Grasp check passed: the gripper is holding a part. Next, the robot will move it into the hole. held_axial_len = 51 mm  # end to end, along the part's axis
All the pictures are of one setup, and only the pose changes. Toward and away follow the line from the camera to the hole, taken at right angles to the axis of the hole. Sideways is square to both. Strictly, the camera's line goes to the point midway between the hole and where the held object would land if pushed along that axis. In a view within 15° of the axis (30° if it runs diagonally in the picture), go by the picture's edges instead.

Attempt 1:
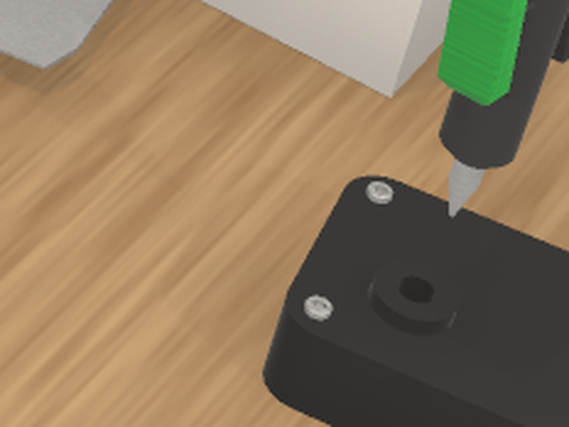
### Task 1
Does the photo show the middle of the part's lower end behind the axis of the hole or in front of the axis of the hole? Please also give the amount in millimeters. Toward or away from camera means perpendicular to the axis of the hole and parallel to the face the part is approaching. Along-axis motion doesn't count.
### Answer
behind, 1.2 mm
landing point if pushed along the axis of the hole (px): (425, 287)

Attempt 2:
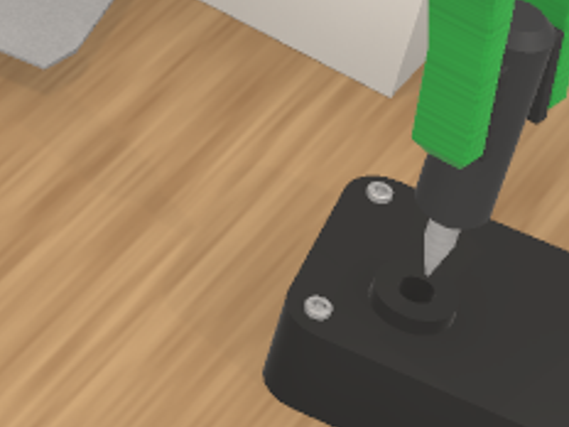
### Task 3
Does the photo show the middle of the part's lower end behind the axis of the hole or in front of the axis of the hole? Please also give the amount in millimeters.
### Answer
in front, 4.9 mm
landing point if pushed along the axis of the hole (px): (414, 310)

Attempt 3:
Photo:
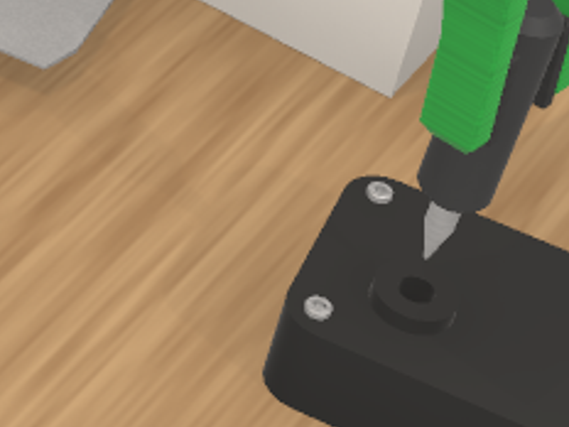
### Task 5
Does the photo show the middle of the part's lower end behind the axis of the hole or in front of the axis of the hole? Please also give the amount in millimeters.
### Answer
behind, 1.2 mm
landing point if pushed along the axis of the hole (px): (416, 284)

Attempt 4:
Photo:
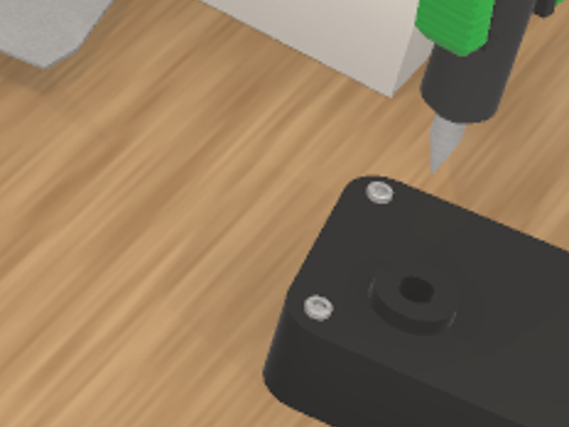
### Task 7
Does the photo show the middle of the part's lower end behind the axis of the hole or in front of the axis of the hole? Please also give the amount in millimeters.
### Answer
behind, 1.1 mm
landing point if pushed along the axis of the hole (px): (396, 277)

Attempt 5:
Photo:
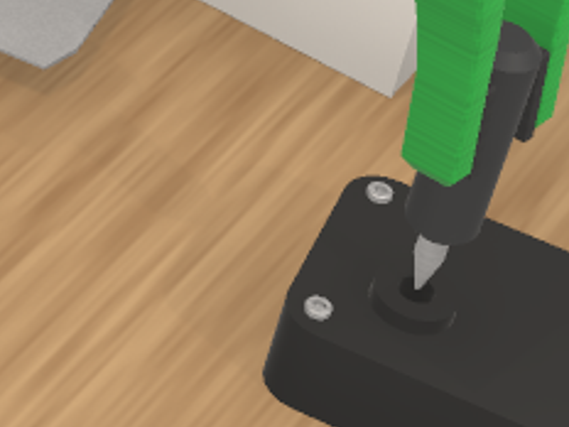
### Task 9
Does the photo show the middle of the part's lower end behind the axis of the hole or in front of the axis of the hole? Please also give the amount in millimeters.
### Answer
0.0 mm
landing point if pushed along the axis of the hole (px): (416, 289)

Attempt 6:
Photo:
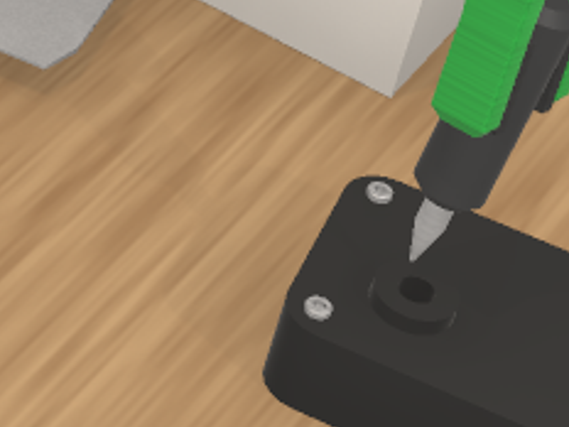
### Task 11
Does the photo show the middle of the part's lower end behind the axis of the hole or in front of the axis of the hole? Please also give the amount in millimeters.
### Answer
behind, 2.4 mm
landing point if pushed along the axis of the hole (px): (406, 275)

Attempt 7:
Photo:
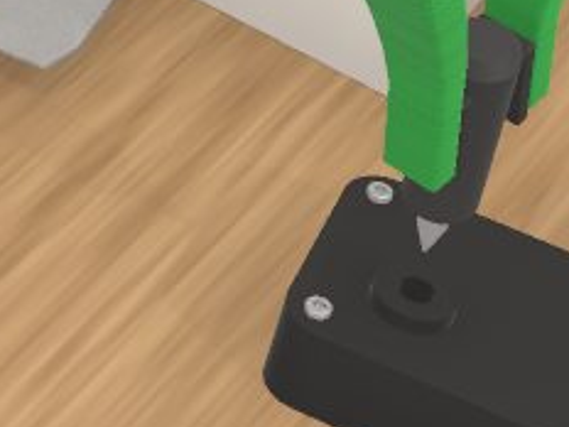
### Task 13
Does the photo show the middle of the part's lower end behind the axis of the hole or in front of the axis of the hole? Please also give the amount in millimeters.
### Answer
in front, 2.0 mm
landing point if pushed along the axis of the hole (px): (408, 295)

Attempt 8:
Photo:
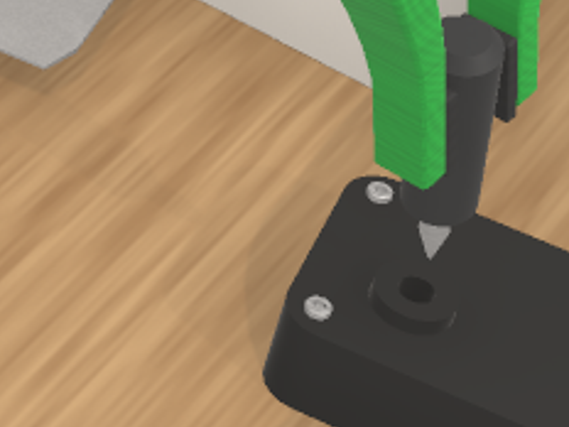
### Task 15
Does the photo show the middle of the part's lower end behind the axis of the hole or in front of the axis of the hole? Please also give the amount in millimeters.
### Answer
behind, 0.5 mm
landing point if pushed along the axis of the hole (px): (418, 288)
